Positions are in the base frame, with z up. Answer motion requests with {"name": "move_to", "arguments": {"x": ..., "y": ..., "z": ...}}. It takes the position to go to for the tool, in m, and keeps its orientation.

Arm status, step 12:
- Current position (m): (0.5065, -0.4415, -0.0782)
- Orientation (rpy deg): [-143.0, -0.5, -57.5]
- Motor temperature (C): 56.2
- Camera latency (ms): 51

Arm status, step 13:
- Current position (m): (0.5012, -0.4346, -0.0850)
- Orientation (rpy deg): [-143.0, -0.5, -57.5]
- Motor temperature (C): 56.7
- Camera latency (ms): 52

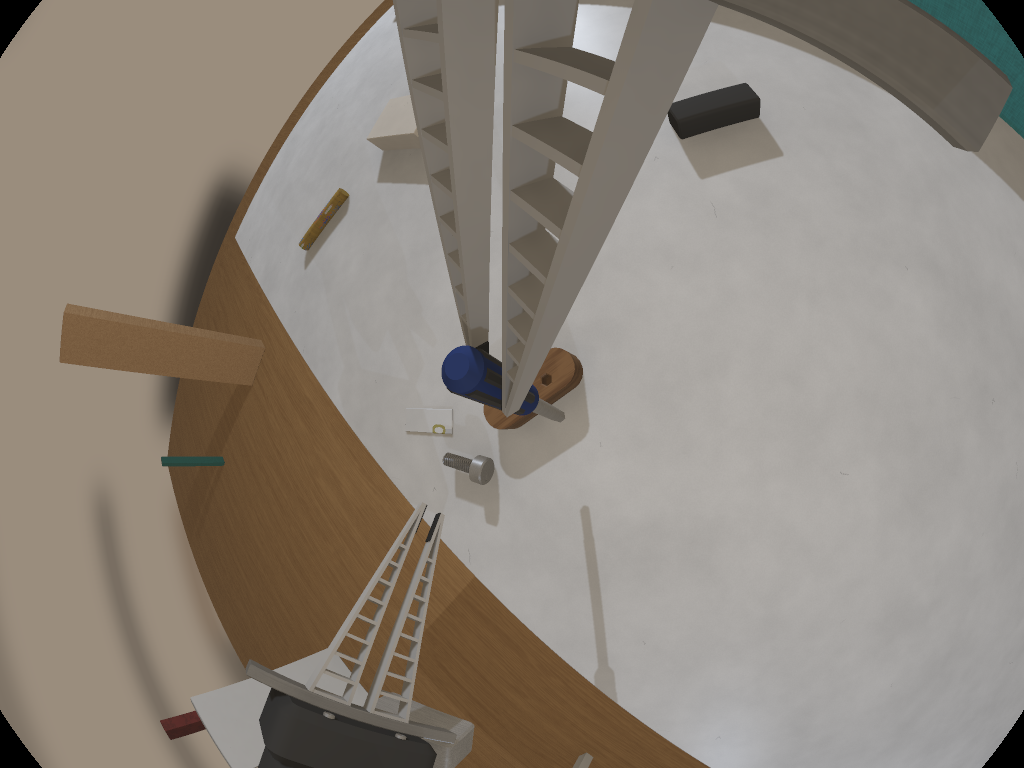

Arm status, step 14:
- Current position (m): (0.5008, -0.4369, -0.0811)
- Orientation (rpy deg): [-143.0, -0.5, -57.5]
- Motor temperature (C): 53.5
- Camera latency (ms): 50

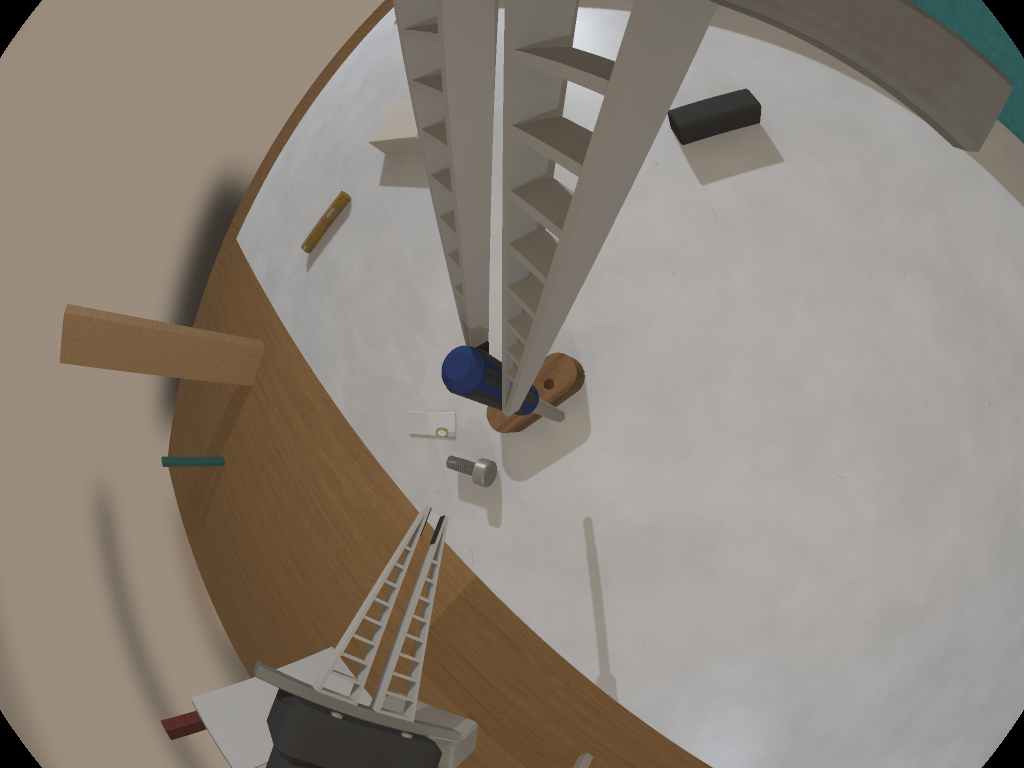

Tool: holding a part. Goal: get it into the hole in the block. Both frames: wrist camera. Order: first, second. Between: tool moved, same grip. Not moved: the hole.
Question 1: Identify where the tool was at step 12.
(0.5065, -0.4415, -0.0782)
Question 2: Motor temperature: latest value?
53.5 C
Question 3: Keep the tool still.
{"name": "move_to", "arguments": {"x": 0.5008, "y": -0.4369, "z": -0.0811}}
